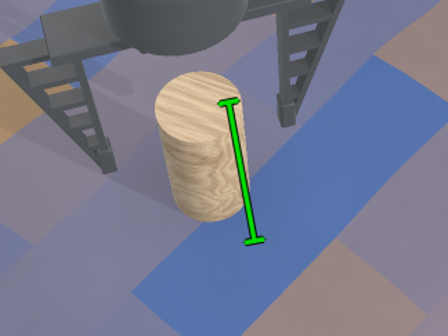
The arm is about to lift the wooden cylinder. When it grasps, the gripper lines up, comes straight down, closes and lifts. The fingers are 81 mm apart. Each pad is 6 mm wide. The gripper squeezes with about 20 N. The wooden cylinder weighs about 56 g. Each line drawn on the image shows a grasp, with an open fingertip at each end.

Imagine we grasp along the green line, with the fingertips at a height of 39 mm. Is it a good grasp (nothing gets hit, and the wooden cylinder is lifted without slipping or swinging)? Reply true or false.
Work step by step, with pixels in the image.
Open fingertips: (228, 102) and (254, 240)
Way in: clear.
The fingers overlap it by 35 mm from their tips.
They only catch its edge, so the first finger pushes it aside.
Answer: false
